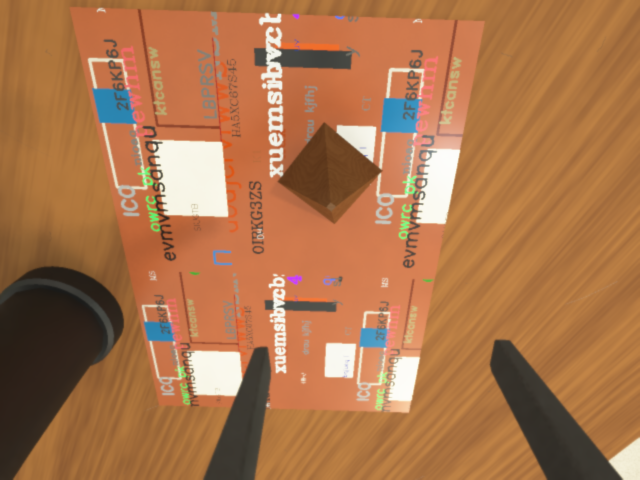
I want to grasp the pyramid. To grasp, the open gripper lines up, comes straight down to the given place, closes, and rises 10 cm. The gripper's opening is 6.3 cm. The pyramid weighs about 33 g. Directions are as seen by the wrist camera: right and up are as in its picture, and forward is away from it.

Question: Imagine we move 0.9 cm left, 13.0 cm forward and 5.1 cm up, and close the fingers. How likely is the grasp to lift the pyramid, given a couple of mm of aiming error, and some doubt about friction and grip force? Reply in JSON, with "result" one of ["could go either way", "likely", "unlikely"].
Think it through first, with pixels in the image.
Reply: Open fingertips: (282, 213) and (383, 209)
Their height above the table: 3.4 cm
Way in: clear.
The fingers overlap it by 1.6 cm from their tips.
They meet a corner or a slope.
That's too steep for friction to hold.
Answer: {"result": "unlikely"}
